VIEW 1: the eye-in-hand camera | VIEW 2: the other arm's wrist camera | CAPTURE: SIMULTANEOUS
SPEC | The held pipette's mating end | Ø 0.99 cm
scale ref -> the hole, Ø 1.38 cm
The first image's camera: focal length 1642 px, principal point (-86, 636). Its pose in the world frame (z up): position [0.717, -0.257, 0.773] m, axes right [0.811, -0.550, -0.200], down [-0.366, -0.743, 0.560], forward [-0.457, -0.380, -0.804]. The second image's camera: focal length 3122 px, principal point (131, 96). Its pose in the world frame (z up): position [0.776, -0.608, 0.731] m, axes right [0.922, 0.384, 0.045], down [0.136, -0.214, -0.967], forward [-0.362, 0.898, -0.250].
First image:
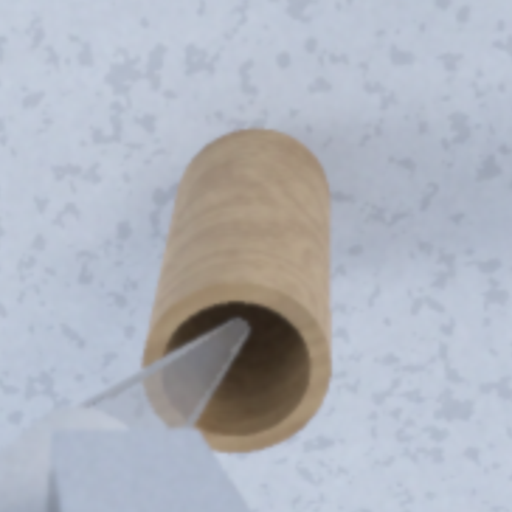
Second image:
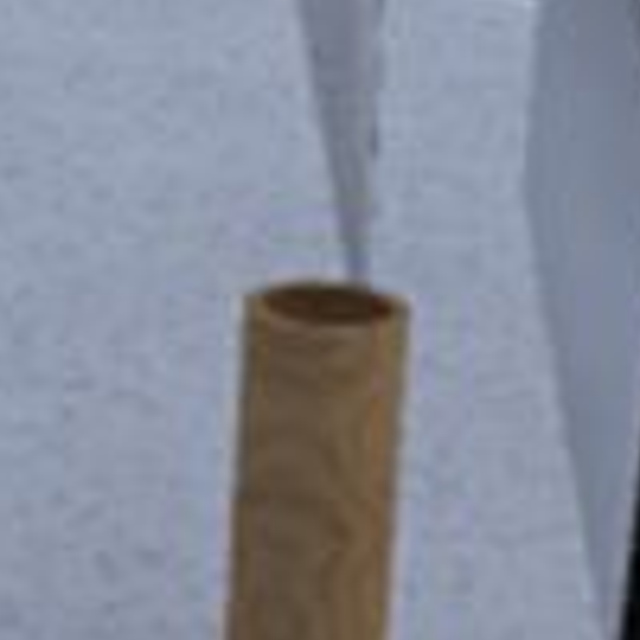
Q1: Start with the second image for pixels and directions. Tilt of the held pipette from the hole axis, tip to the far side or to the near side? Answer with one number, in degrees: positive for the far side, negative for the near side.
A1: -15
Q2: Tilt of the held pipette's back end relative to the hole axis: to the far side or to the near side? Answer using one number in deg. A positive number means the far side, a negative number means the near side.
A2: 15
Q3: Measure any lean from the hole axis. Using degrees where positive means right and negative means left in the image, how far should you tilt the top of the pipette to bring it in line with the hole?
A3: 7°
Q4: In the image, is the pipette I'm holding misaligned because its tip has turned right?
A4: Yes
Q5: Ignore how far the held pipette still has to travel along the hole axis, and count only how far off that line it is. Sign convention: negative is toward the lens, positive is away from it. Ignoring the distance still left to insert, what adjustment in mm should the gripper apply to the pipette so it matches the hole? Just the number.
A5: -3
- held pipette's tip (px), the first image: (238, 328)
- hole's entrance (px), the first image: (235, 370)
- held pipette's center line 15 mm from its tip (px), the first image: (181, 383)
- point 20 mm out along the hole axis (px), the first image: (224, 473)
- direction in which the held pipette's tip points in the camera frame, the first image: [0.47, -0.45, 0.76]
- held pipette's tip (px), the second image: (360, 295)
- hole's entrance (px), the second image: (326, 305)
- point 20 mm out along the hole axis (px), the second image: (338, 119)
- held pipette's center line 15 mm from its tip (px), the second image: (350, 152)
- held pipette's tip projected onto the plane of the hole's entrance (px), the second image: (359, 299)
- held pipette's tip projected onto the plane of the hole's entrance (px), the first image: (238, 326)
